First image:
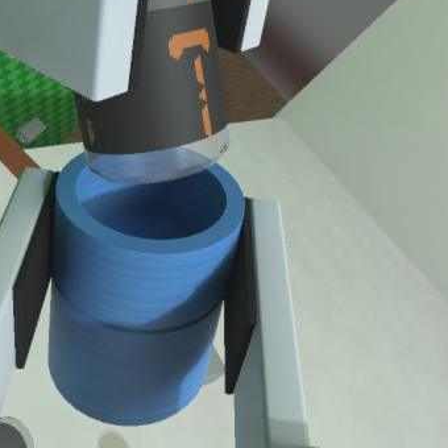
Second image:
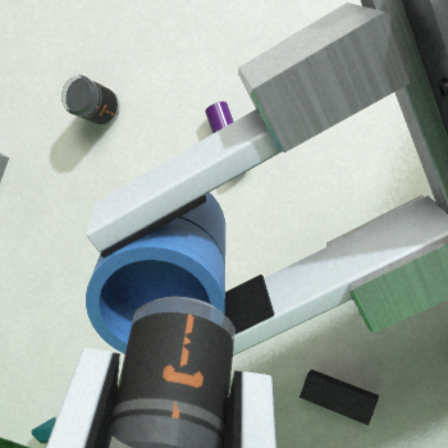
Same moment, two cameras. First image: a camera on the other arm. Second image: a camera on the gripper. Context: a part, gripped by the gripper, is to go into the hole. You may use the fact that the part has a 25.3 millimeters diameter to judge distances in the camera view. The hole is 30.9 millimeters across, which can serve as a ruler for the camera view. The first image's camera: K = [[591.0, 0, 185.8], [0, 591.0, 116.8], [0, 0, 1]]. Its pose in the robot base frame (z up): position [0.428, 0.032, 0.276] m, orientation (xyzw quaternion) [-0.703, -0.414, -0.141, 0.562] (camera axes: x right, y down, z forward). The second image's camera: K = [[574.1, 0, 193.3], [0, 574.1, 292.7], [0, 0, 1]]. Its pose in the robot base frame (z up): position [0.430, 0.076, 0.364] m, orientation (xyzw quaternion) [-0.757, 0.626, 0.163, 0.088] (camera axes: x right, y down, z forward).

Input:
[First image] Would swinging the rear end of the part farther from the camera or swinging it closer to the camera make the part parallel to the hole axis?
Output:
closer
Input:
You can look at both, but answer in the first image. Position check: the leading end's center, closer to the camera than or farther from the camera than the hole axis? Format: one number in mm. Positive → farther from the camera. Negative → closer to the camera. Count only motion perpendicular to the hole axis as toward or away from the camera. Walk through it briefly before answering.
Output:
The first image: leading end at [161, 162], hole at [152, 189]
The second image: leading end at [184, 320], hole at [154, 308]
Let g be the gap along the axis, d the offset away from the first image's camera, and s the offset to the right in the first image
s ≈ 1.0 mm
In the first image it looks 4.9 mm out along the axis: 0.82 g + 0.58 d = 4.9
In the second image it looks 7.9 mm across the axis (right is positive): -0.76 d - 0.65 s = 7.9
Solving: g = 13.9 mm, d = -11.2 mm
So: -11.2
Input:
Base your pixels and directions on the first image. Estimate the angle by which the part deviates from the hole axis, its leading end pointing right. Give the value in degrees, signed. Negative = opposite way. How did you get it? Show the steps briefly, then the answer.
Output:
Leading end at [161, 162]
10 mm back along its center line: [151, 107]
If it were straight, that would be at [168, 113]
The difference has a component of 17.3 px left
At about 5.87 px/mm, that's 17.3 / 5.87 = 2.9 mm
Its rear end leans asin(2.9 / 10) = 17° that way, so its leading end points right
So: 17
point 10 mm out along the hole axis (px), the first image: [158, 148]
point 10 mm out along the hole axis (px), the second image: [150, 330]
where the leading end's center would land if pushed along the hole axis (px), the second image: [188, 290]
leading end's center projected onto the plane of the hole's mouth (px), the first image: [152, 224]
